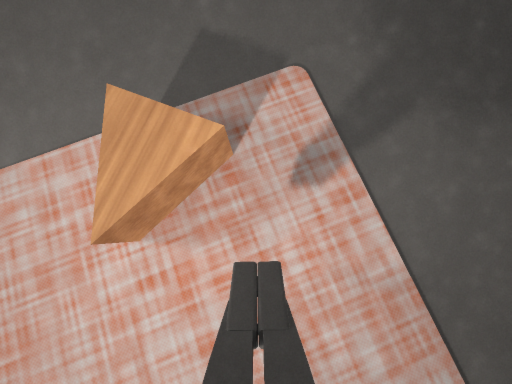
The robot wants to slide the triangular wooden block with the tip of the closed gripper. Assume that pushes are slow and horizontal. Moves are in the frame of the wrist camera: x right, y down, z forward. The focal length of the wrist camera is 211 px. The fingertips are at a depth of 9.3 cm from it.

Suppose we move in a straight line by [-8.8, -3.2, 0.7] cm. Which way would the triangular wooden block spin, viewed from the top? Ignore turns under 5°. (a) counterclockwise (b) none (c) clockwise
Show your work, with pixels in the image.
The push goes from [257, 270] to [72, 197].
In the image, it goes mostly left.
The center of mass is at [160, 160]. Projected to the push's height, it's at [146, 150].
The push's line passes below the center of mass.
Pushing left, below the center of mass, turns it clockwise.
Answer: c
